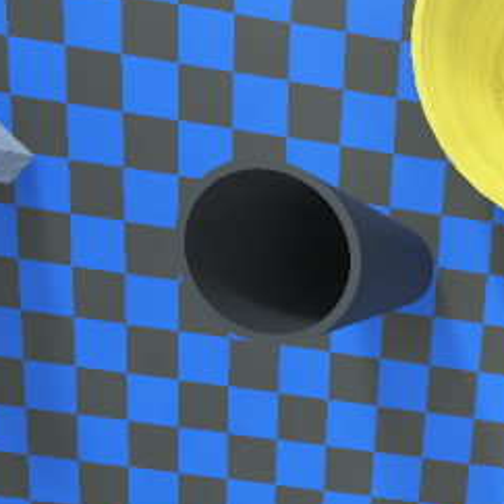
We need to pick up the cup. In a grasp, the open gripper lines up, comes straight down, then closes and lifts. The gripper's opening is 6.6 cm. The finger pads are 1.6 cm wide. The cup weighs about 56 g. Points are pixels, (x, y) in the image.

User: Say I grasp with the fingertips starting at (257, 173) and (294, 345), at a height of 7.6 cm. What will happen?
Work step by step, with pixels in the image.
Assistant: Way in: clear.
The fingers overlap it by 2.8 cm from their tips.
Width at the pads: 5.9 cm
Once gripped, the pads press on it about 10° from head-on.
Weight: about 56 g
Center of mass: (344, 261), 1.5 cm horizontally from the middle of where it's gripped
The pads can hold that.
Answer: It's held firmly, and lifts cleanly.
